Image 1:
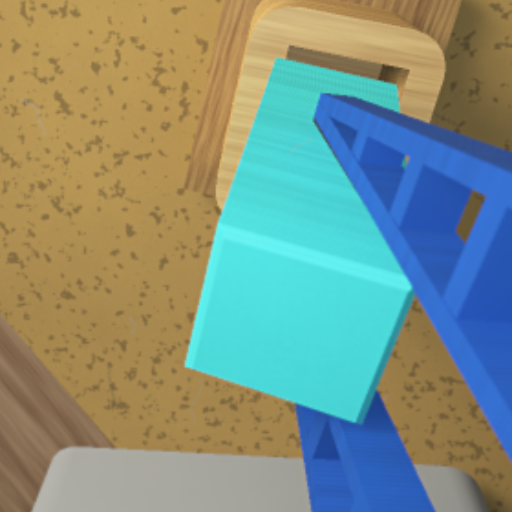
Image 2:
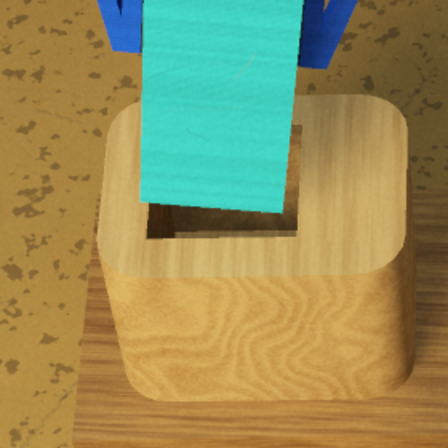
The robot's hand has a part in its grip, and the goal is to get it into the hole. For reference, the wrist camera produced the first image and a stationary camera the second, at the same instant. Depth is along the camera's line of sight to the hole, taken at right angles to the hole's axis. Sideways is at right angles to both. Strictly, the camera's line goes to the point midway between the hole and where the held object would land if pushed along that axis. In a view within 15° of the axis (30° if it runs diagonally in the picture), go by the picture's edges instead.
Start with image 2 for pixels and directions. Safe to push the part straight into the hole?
Not yet. Tilt the part's rear end 8° left and 7° farther from the camera, pivoting on its tip. Shift the part 1.1 mm right and 3.8 mm farther from the camera. Then push it straight in.
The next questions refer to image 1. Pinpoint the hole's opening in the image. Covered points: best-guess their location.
[333, 113]
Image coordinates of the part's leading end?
[320, 121]
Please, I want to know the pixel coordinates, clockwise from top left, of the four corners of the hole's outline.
[289, 45], [409, 69], [375, 179], [261, 154]
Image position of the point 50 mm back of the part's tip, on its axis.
[302, 249]
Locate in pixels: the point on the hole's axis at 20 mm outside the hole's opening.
[342, 139]
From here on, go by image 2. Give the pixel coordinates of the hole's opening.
[225, 181]
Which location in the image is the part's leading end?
[214, 154]
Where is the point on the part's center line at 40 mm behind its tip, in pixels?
[223, 4]
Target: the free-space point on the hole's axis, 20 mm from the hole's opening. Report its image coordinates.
[212, 103]
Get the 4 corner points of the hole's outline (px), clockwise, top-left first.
[155, 127], [302, 125], [296, 236], [145, 239]
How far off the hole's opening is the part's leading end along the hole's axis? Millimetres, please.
11.2 mm
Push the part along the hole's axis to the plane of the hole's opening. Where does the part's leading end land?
[221, 197]
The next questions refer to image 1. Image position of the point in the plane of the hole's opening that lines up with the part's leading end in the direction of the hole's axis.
[316, 108]
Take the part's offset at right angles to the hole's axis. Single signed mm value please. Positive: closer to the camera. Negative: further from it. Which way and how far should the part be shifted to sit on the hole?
-2.4
